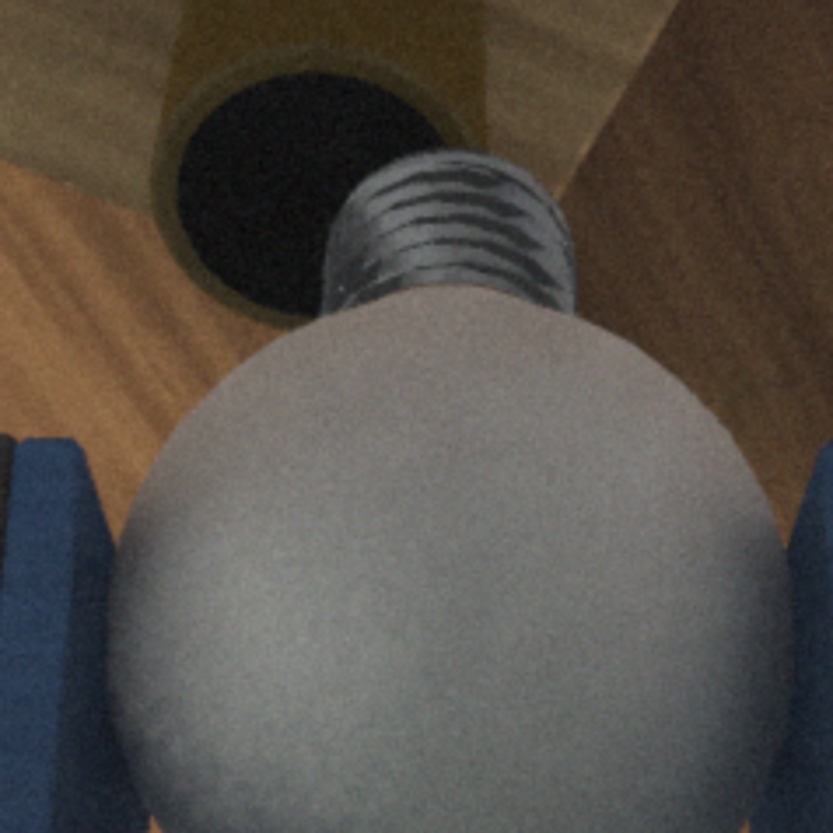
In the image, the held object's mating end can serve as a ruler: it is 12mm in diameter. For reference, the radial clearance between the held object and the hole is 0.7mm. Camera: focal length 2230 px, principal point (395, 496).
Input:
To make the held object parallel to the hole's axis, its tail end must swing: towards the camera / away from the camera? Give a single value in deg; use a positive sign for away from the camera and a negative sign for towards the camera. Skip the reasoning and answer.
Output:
0
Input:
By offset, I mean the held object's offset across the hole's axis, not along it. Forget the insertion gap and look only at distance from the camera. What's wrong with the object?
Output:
Too far from the camera.
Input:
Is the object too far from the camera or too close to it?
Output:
Too far from the camera, by 2 mm.
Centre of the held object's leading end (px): (450, 250)
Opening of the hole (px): (318, 200)
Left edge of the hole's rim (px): (176, 193)
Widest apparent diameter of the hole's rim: 285 px
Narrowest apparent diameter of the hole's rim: 243 px
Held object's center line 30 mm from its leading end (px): (449, 686)
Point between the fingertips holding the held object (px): (449, 568)
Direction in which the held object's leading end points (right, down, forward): [0.02, -0.63, 0.78]
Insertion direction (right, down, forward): [0.02, -0.63, 0.78]
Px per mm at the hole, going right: 21.2
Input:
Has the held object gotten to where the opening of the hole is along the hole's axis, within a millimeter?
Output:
Yes
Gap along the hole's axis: 0 mm
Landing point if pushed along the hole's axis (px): (450, 248)
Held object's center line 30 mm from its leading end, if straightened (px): (449, 686)
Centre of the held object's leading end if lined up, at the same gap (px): (318, 201)
